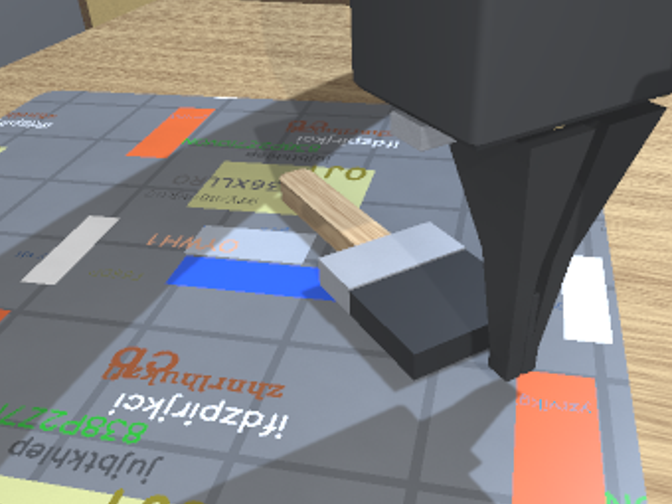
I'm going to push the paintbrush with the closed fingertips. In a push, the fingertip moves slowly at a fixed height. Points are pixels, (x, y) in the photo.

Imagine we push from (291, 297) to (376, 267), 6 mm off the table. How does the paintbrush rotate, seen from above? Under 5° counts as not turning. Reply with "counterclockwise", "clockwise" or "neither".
neither
